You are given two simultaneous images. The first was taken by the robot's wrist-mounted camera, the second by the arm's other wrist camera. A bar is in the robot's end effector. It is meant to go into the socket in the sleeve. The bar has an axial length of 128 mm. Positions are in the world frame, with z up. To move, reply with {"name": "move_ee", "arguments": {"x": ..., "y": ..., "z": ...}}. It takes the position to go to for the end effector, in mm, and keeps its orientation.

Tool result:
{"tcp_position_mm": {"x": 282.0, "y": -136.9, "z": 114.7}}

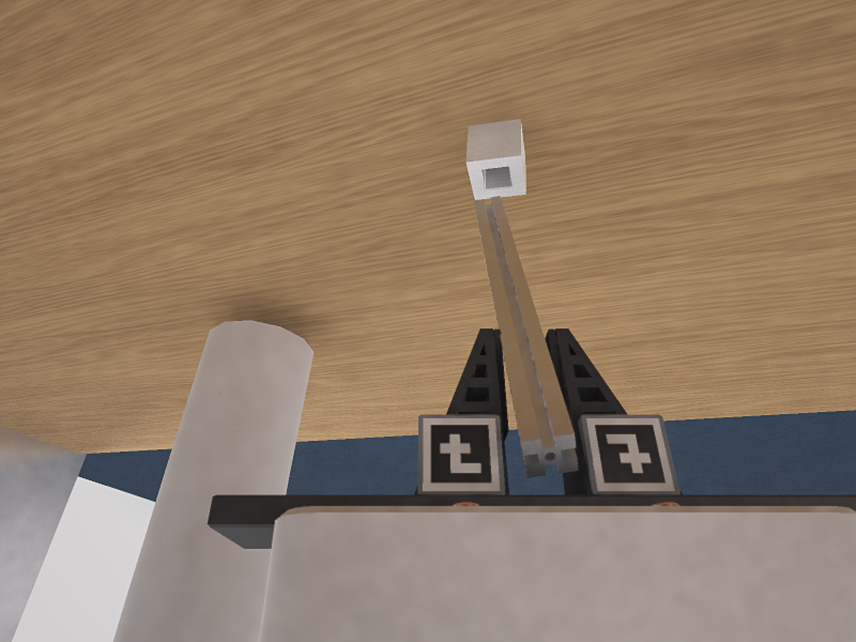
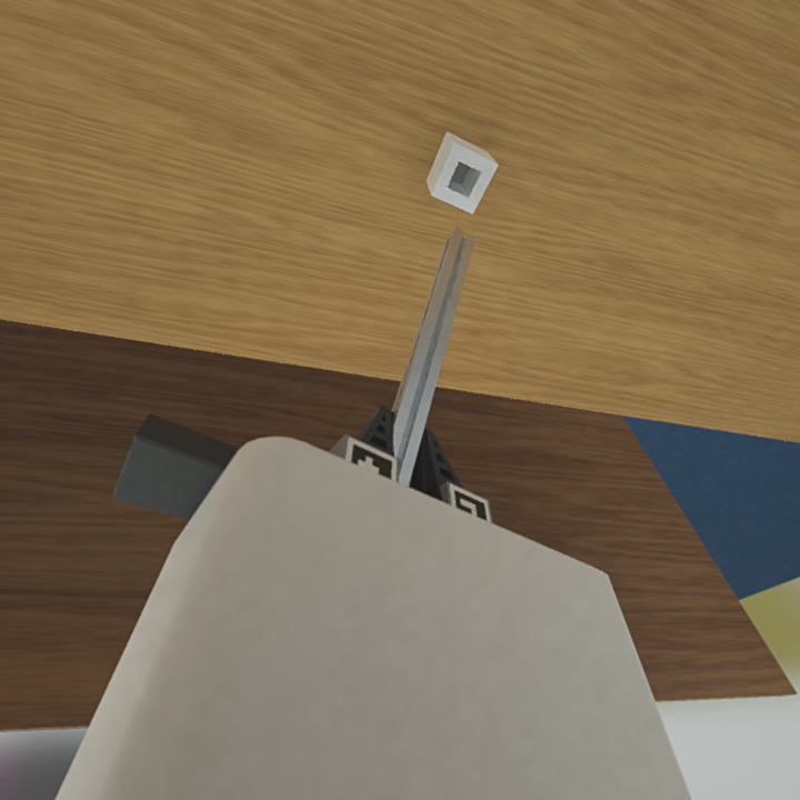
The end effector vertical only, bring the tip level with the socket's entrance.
{"name": "move_ee", "arguments": {"x": 282.0, "y": -136.9, "z": 82.7}}
